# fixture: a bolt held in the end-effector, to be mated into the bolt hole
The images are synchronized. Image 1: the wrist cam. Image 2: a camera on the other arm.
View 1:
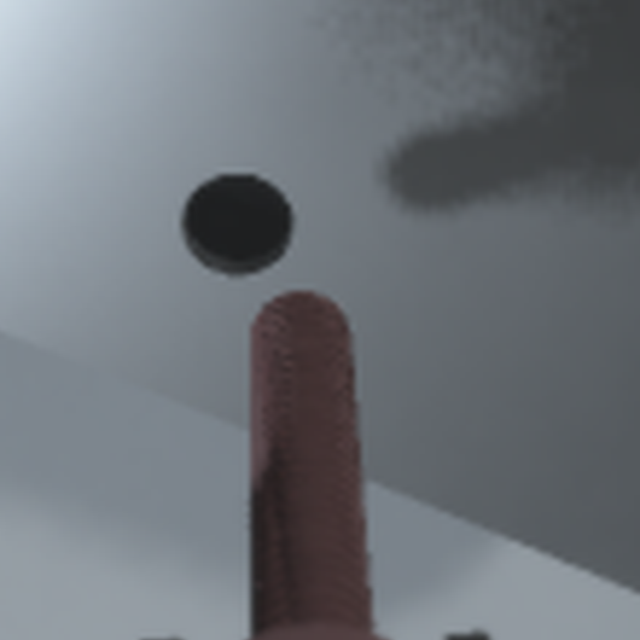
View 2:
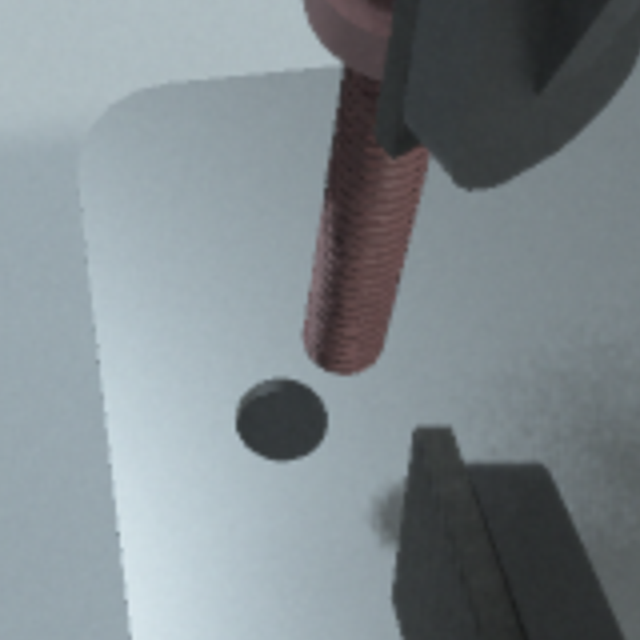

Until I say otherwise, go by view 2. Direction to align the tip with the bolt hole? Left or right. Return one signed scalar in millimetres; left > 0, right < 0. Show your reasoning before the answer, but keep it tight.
Tip at x=343, y=340, bolt hole at x=281, y=419
Gap along the axis ≈ 18.7 mm
Pushed straight in, it lands at x=324, y=453
Its miss has a component of 47.3 px right
Scale that way ≈ 12.47 px/mm
Offset = 47.3 / 12.47 = 3.8 mm
=> 3.8
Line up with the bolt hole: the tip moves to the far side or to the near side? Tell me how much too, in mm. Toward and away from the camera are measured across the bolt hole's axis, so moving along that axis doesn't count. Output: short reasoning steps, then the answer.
View 2: tip at x=343, y=340, bolt hole at x=281, y=419
View 1: tip at x=300, y=332, bolt hole at x=237, y=225
Let g be the gap along the axis, d the offset away from view 2's camera, and s the offset to the right in view 2
s ≈ 3.8 mm
In view 2 it looks 6.0 mm out along the axis: 0.45 g + 0.89 d - 0.02 s = 6.0
In view 1 it looks 6.0 mm out along the axis: 0.4 g - 0.53 d - 0.75 s = 6.0
Solving: g = 18.7 mm, d = -2.6 mm
=> 2.6 mm to the far side
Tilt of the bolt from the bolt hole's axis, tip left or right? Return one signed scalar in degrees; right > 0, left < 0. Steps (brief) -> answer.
Tip at x=343, y=340
20 mm back along its center line: x=373, y=188
If it were straight, that would be at x=368, y=183
The difference has a component of 5.3 px right
At about 16.38 px/mm, that's 5.3 / 16.38 = 0.3 mm
Its rear end leans asin(0.3 / 20) = 1° that way, so its tip points left
=> -1
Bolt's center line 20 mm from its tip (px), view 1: x=307, y=508
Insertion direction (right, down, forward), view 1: [-0.06, -0.59, 0.80]
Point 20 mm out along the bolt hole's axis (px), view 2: x=295, y=294
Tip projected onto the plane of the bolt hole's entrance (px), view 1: x=303, y=208
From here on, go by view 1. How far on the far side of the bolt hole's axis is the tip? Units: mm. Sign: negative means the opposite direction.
-1.5
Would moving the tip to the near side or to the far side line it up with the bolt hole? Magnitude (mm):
1.5 mm to the far side
